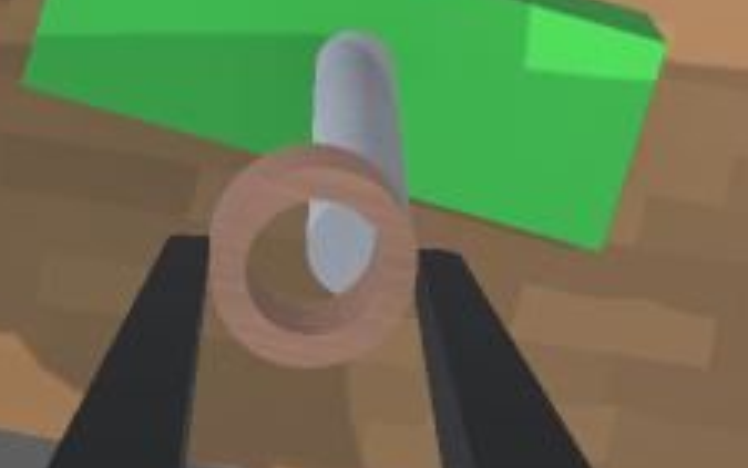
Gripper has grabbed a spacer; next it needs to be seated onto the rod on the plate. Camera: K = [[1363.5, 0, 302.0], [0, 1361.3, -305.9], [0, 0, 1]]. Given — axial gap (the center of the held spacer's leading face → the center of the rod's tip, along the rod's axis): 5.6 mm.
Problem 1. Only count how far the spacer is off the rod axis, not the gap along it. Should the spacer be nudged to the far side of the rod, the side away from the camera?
Yes
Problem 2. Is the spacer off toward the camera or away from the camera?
toward the camera
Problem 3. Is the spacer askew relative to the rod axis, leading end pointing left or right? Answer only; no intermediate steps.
left
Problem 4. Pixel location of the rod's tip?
(360, 249)
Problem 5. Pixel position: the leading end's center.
(308, 238)
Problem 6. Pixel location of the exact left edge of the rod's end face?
(307, 248)
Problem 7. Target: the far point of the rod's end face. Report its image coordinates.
(360, 300)
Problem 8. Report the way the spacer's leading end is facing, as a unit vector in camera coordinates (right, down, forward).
[-0.11, -0.09, 0.99]
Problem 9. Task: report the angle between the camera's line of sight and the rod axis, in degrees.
27°
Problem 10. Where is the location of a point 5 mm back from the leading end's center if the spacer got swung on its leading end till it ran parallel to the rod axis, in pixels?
(307, 265)
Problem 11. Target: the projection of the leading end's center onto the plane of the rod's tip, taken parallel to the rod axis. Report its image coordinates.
(309, 211)
